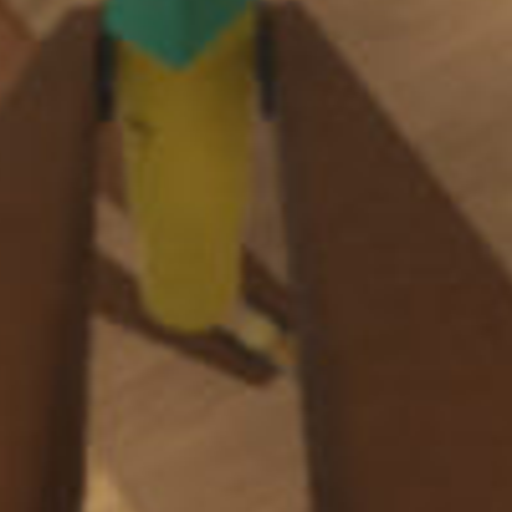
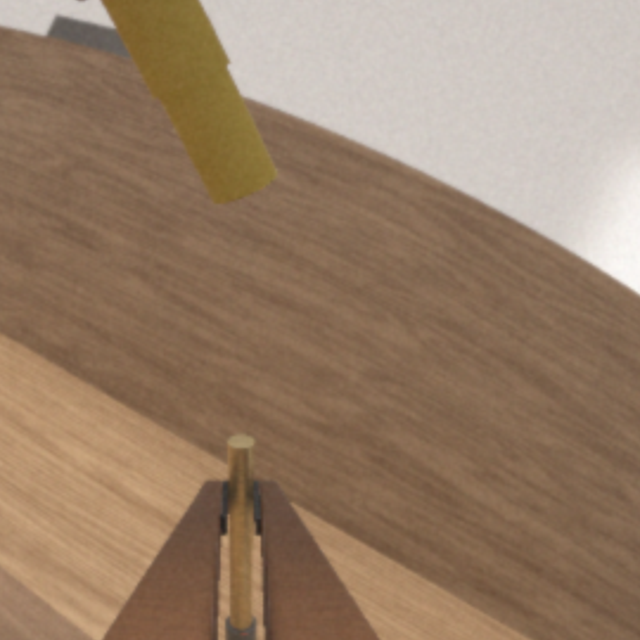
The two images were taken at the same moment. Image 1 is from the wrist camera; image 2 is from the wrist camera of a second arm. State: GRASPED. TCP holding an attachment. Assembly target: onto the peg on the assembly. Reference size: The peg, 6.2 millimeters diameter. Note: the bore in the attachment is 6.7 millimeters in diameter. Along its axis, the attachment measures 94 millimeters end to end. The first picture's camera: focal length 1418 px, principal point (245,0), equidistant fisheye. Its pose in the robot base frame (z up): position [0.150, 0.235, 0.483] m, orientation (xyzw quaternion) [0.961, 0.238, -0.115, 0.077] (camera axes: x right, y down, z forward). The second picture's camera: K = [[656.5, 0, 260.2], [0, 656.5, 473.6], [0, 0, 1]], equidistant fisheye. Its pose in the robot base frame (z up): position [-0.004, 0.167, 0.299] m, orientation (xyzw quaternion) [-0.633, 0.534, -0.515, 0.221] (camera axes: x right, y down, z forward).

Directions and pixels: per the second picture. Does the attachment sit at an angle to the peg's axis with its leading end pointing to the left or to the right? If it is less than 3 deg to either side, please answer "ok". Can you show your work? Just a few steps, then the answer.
Leading end at (245,188)
30 mm back along its center line: (177,51)
If it were straight, that would be at (247,36)
The difference has a component of 69.3 px to the left
At about 5.49 px/mm, that's 69.3 / 5.49 = 12.6 mm
Its back end leans asin(12.6 / 30) = 25° that way, so its leading end points to the right
=> right
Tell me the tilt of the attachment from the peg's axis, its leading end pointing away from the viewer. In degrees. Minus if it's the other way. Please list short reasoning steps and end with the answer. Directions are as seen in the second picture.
If it were straight, the attachment would be seen about 82° from end-on
It's seen about 76° from end-on
Its back end leans 82 - 76 = 6° toward the viewer, so its leading end points away from the viewer
=> +6
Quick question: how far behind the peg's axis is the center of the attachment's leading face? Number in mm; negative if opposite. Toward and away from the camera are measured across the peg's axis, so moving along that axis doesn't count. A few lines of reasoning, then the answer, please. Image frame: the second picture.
Leading end at (245,188), peg at (241,441)
Gap along the axis ≈ 57.8 mm
Pushed straight on, it lands at (242,444)
Its miss has a component of 2.6 px toward the viewer
Scale that way ≈ 2.2 px/mm
Offset = 2.6 / 2.2 = 1.2 mm
=> -1.2
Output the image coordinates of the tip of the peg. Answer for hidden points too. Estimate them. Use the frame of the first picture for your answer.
(257,331)
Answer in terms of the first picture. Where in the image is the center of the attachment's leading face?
(191,290)
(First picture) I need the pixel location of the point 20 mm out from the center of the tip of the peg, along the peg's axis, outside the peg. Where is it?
(240,320)
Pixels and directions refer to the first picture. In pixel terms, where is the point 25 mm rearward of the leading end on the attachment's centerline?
(188,188)
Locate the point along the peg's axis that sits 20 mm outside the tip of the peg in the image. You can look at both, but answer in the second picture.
(241,361)
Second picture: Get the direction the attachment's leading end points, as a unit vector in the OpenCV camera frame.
[0.40, 0.70, 0.60]
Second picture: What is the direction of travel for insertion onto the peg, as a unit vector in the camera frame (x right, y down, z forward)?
[-0.02, 0.84, 0.54]
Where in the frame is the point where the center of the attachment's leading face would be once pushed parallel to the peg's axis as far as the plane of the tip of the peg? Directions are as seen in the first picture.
(250,329)
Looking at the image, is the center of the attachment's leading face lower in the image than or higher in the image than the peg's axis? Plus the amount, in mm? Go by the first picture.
0.4 mm higher
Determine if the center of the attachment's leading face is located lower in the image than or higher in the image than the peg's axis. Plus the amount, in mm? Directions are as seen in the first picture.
0.4 mm higher
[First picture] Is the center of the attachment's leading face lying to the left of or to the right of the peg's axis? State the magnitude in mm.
1.2 mm left
